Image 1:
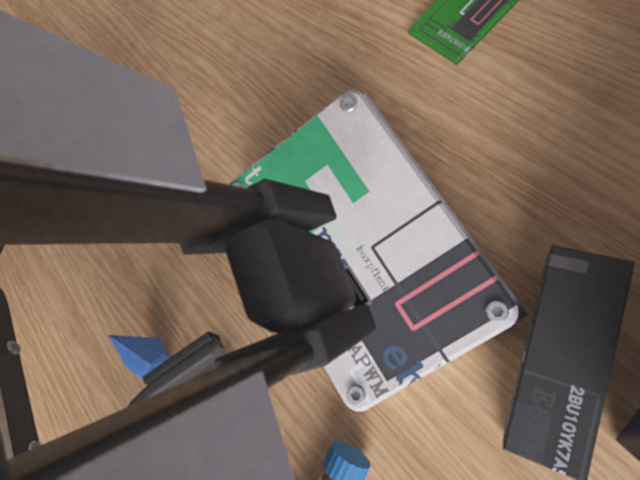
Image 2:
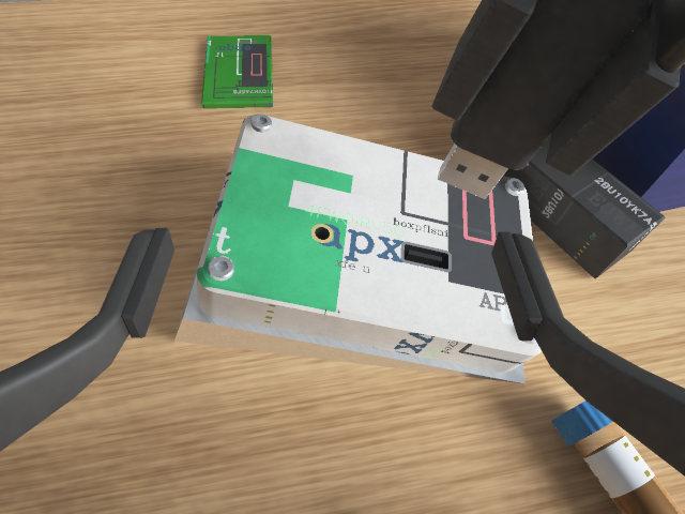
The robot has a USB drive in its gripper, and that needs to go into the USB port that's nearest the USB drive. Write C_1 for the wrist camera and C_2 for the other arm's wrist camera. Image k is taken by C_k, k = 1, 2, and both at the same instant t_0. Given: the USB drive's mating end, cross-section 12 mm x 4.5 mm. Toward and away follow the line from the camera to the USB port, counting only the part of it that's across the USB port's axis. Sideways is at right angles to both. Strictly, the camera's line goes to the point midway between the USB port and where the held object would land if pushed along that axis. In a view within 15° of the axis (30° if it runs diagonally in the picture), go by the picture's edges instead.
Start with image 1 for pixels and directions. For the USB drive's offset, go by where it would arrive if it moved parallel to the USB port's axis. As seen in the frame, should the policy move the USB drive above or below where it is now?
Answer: Below

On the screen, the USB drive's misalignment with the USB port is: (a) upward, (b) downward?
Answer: (a) upward

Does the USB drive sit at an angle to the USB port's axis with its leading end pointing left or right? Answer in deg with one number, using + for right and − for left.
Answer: -3

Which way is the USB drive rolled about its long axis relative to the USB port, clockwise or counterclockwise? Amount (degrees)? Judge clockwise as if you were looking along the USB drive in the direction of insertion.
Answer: 12° clockwise

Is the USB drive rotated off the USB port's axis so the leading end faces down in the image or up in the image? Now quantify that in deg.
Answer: 1° down
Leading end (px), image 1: [339, 277]
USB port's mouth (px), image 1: [351, 288]
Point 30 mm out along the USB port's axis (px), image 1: [323, 292]
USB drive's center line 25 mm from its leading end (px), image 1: [312, 276]
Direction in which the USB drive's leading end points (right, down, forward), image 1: [0.26, 0.10, 0.96]
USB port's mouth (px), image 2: [426, 256]
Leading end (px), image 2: [462, 183]
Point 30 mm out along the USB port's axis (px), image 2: [477, 187]
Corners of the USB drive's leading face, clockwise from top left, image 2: [439, 167], [487, 187], [484, 200], [436, 179]
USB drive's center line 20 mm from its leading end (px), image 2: [507, 116]
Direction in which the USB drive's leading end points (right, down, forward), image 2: [-0.25, 0.54, 0.80]
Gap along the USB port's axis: 25.5 mm
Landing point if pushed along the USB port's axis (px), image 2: [421, 241]
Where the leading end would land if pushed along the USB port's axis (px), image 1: [361, 277]

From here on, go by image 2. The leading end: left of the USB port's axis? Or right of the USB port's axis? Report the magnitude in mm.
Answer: 3.3 mm left

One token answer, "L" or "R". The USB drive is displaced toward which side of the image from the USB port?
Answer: L
